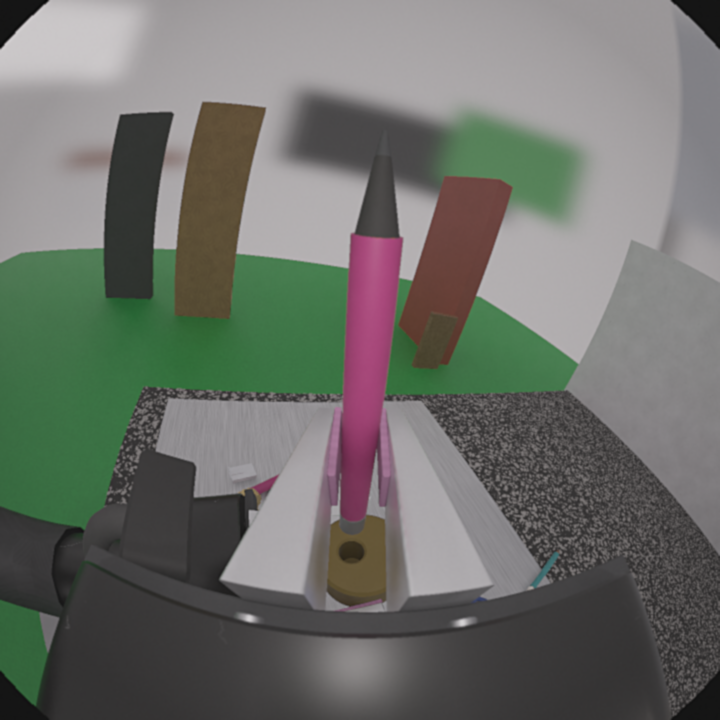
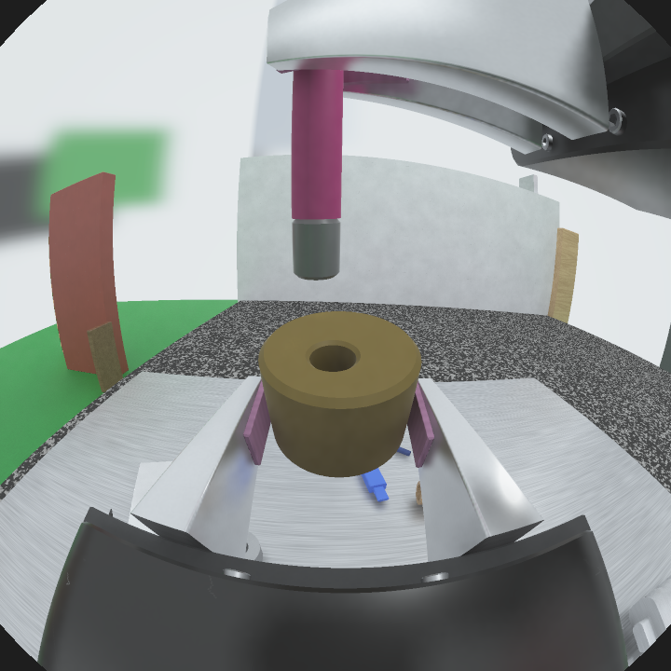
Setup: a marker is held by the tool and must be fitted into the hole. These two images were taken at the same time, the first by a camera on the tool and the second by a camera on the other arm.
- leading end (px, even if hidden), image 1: (351,524)
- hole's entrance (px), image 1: (351,551)
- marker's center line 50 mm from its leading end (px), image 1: (358,455)
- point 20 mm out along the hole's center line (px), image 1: (351,535)
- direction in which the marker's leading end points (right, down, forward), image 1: [-0.06, 0.86, 0.51]
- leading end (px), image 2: (316,274)
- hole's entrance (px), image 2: (332,354)
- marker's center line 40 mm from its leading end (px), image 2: (317,111)
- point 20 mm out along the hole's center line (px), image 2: (332,286)
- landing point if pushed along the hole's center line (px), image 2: (318,351)
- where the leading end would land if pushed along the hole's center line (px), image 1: (352,543)

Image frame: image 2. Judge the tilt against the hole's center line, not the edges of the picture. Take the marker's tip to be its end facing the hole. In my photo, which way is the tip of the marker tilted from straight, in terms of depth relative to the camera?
Toward the camera

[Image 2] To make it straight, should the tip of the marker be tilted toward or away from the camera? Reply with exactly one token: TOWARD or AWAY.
AWAY

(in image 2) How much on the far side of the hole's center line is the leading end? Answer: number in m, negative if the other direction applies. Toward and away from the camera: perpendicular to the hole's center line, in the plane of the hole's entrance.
0.0017

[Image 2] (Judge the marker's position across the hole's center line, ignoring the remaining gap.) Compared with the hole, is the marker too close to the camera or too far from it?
Too far

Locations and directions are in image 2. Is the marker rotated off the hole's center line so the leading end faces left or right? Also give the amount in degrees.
left, 1°
